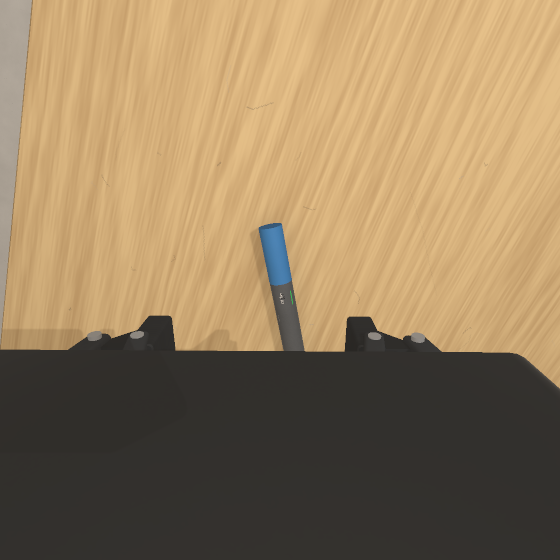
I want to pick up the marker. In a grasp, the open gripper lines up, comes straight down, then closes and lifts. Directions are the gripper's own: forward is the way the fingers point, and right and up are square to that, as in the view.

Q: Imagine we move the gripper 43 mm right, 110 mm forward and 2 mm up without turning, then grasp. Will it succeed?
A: No.

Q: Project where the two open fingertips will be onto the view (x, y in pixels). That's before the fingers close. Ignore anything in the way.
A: (281, 258) and (382, 258)

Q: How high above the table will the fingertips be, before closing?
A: 8 mm

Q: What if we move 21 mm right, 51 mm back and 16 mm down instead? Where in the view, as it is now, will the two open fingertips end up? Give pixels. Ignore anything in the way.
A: (202, 477) and (440, 480)

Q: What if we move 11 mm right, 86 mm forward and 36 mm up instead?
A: (227, 217) and (344, 217)
